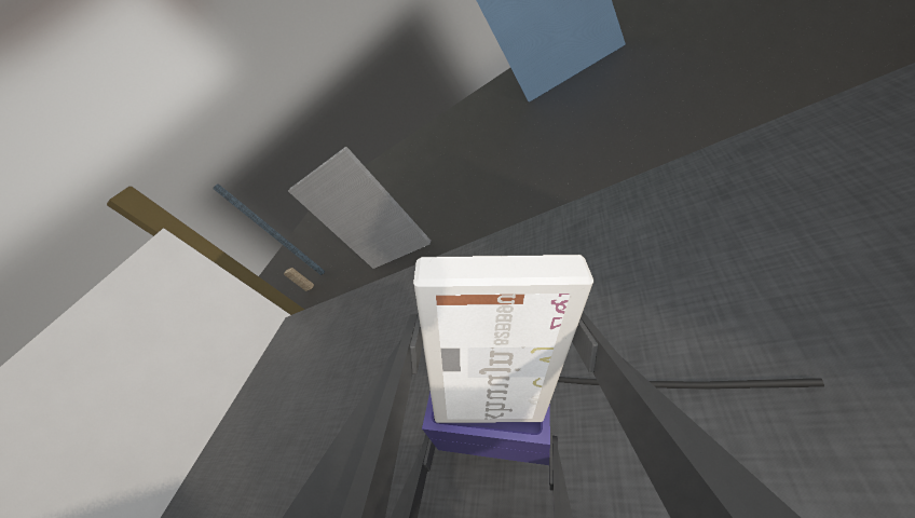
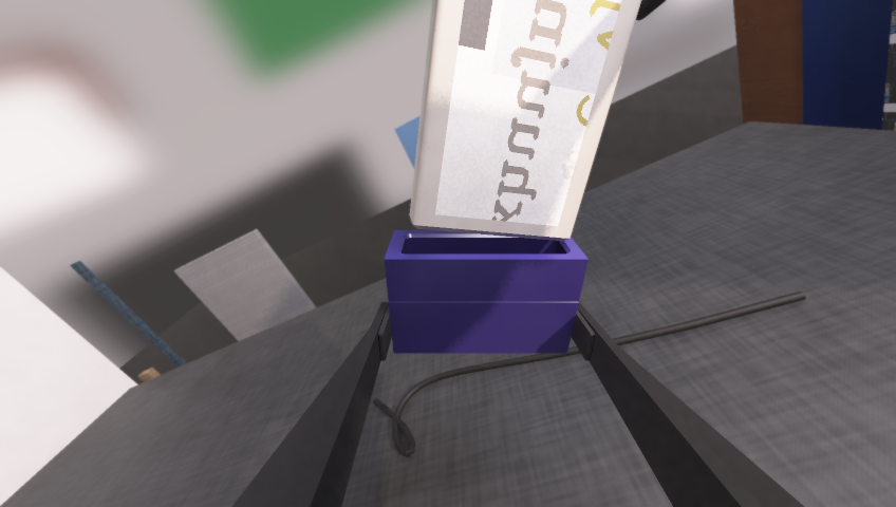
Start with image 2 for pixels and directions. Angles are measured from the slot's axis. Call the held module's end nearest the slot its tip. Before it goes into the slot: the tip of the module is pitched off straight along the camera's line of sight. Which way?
Toward the lens
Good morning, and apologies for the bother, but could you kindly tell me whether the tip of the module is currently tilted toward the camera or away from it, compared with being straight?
Toward
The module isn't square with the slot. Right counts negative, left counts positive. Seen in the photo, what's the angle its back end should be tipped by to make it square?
8°
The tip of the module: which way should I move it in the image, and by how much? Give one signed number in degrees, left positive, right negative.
-8°
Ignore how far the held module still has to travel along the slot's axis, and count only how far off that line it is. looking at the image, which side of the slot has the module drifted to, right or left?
right
